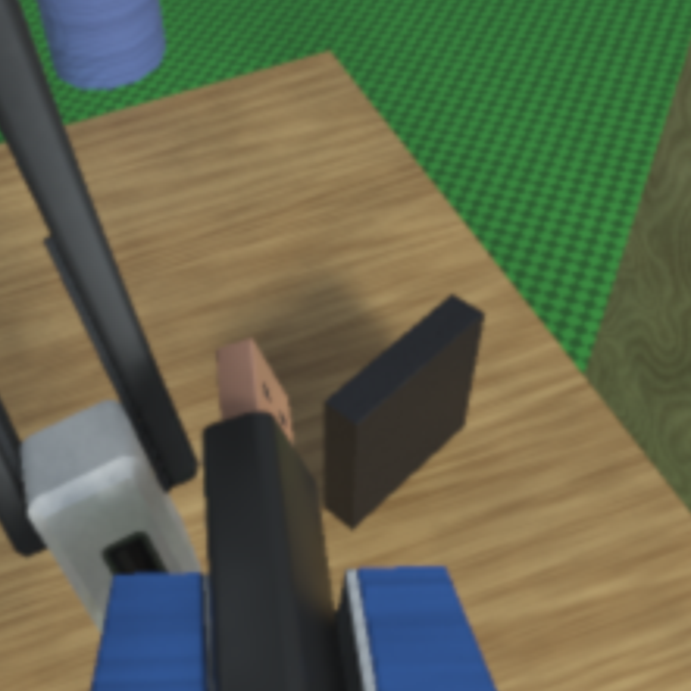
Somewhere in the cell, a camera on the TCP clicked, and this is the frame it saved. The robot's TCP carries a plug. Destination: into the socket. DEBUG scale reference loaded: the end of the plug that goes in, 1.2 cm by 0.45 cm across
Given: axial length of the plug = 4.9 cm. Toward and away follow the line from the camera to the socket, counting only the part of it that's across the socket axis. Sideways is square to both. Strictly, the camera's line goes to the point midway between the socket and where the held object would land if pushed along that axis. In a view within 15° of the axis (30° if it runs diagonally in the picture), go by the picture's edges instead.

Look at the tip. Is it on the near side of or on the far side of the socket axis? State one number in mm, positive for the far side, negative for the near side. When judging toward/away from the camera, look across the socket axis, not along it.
-22.9

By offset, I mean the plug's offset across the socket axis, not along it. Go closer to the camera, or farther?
Farther.

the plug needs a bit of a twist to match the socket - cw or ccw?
cw

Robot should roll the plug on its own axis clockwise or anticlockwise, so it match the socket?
clockwise

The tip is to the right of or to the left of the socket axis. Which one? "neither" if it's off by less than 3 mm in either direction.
right

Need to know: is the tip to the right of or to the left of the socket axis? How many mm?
right, 22.2 mm

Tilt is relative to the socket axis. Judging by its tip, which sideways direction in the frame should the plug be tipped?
Left

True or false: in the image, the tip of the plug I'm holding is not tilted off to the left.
True

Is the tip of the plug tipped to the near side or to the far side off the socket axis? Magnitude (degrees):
near side, 19 deg

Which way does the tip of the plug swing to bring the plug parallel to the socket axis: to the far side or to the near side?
far side

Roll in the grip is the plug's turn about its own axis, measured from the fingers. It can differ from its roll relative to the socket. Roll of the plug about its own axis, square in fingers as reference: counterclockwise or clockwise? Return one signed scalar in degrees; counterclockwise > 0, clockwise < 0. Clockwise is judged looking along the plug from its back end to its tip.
23
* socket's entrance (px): x=142, y=577
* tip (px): x=252, y=373
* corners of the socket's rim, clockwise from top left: x=106, y=552, x=140, y=535, x=177, y=602, x=144, y=618
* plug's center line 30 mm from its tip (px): x=275, y=608
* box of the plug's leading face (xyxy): [214, 336, 287, 407]
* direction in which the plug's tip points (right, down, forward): [-0.02, -0.74, 0.67]
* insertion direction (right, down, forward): [-0.20, -0.41, 0.89]
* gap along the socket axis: 2.3 mm
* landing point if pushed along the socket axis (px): x=246, y=365
